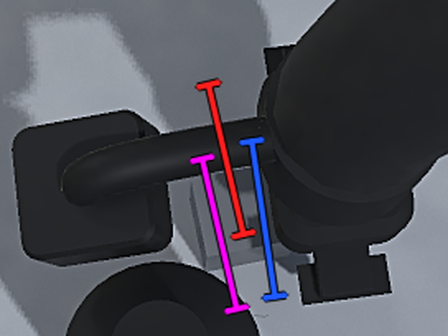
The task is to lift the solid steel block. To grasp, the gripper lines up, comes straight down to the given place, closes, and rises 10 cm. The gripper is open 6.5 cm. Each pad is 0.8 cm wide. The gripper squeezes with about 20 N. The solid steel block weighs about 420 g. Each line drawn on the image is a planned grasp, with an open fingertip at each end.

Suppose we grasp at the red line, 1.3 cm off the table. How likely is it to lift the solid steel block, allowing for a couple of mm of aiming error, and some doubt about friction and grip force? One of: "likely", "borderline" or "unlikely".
unlikely
